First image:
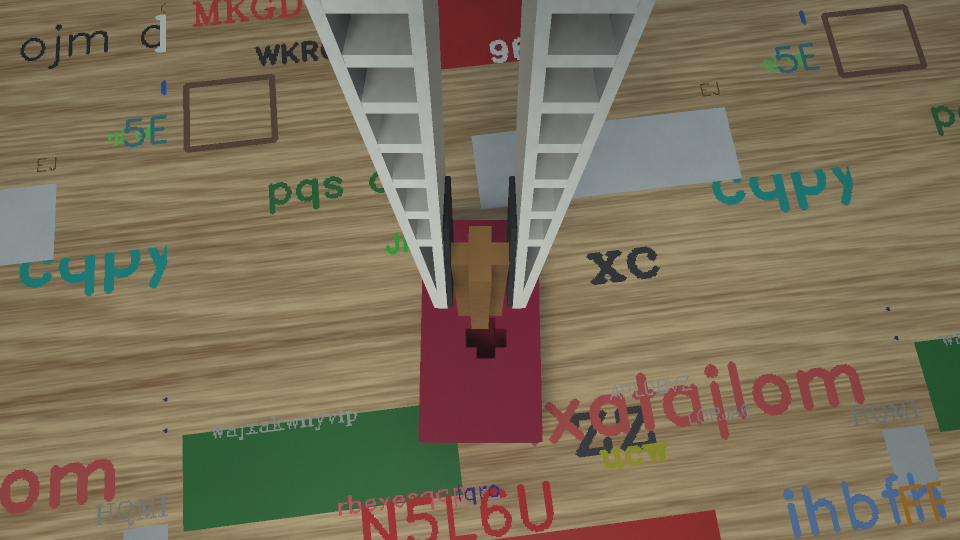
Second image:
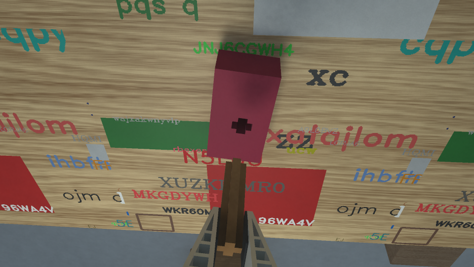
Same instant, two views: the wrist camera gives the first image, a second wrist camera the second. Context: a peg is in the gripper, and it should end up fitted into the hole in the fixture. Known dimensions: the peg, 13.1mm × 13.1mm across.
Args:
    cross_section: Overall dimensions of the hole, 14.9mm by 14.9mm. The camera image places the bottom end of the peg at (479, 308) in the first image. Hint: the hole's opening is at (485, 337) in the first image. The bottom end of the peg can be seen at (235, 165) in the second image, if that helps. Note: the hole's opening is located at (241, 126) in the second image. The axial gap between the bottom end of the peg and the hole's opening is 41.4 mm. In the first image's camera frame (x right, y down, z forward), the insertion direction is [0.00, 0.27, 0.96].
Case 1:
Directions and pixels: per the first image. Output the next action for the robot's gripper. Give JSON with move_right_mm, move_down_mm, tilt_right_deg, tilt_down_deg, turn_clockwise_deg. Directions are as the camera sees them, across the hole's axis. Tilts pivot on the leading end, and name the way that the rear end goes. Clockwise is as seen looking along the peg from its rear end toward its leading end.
{"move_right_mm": 2.2, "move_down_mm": 2.2, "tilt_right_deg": 0, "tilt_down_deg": 0, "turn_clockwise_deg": 0}
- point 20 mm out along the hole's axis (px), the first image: (486, 327)
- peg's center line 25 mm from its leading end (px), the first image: (479, 288)
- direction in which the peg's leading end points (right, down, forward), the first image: [0.00, 0.26, 0.96]
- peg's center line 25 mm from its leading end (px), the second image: (233, 196)
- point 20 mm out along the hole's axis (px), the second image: (240, 144)
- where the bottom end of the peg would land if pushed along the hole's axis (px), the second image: (239, 123)
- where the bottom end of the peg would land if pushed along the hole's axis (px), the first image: (479, 331)
